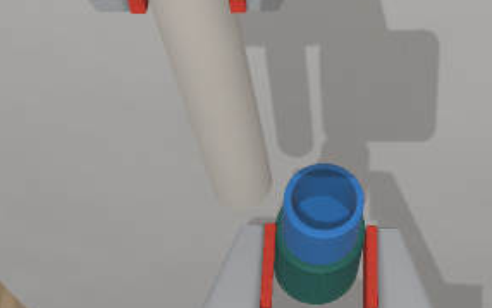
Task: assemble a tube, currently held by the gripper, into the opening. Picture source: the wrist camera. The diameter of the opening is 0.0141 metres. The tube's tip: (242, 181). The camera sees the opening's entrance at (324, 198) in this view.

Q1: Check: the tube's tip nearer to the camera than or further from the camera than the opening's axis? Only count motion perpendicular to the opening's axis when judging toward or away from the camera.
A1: Further
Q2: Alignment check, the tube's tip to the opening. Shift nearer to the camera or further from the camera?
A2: Nearer
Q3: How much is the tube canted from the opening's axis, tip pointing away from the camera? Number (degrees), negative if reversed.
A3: 5
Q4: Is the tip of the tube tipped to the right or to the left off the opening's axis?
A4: Right
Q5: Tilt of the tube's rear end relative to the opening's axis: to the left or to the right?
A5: Left
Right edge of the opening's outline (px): (357, 199)
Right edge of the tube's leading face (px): (272, 181)
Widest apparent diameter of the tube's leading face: 61 px
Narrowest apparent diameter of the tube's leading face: 55 px
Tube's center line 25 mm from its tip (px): (228, 130)
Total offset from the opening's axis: 17.5 mm
